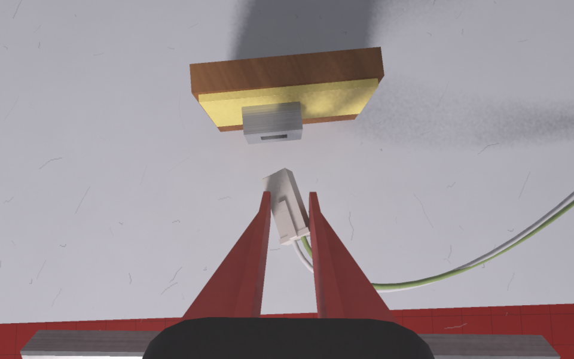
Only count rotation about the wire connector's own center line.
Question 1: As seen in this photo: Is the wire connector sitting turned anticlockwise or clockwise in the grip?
Anticlockwise

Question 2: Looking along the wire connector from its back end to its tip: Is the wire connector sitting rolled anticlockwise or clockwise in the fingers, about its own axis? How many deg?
Anticlockwise, 26 degrees

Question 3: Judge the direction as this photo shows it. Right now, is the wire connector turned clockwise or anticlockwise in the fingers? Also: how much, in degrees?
Anticlockwise, 26 degrees

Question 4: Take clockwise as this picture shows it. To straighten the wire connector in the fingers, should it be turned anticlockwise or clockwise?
Clockwise
